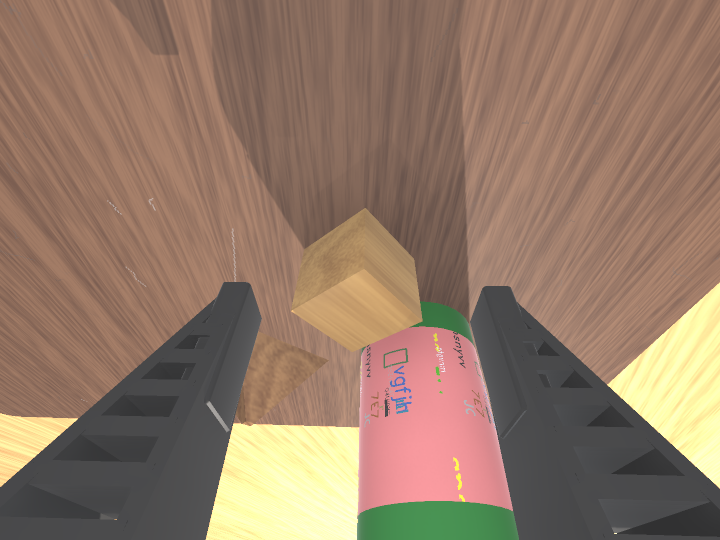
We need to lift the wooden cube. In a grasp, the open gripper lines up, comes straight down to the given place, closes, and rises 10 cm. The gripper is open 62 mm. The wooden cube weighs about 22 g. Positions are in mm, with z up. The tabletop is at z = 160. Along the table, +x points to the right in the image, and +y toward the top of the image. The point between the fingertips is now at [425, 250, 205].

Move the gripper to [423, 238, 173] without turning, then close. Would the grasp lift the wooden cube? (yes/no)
yes

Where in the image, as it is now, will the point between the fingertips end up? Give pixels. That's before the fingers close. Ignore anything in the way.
[362, 258]

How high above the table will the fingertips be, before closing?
13 mm
